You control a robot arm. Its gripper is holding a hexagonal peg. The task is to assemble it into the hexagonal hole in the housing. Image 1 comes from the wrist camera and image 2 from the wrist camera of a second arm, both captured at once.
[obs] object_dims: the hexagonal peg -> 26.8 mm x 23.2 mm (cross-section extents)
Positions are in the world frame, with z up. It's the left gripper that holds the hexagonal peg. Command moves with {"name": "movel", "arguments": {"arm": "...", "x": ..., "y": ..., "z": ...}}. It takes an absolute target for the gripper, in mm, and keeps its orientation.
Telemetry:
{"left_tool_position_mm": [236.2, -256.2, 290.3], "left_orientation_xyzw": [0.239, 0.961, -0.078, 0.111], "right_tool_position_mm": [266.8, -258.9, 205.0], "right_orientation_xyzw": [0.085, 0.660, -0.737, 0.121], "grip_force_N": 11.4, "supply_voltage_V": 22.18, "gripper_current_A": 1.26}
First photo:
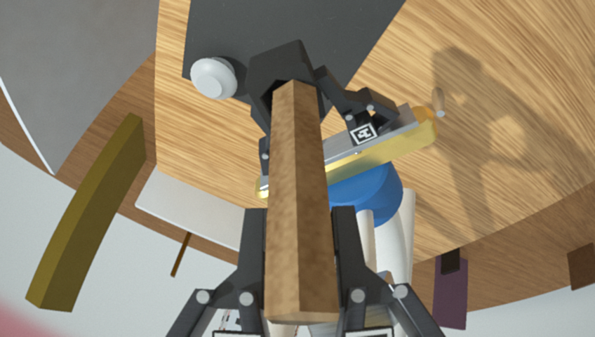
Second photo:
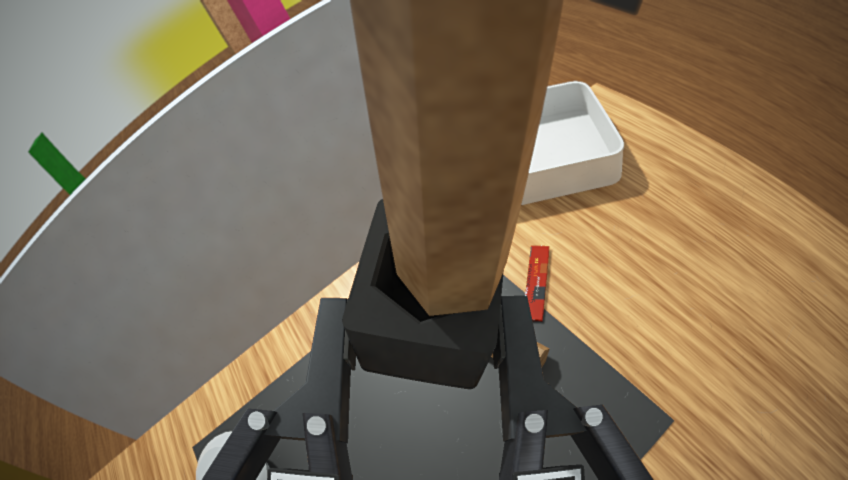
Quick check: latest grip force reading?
11.4 N

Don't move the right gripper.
{"name": "movel", "arguments": {"arm": "right", "x": 266.8, "y": -258.9, "z": 205.0}}
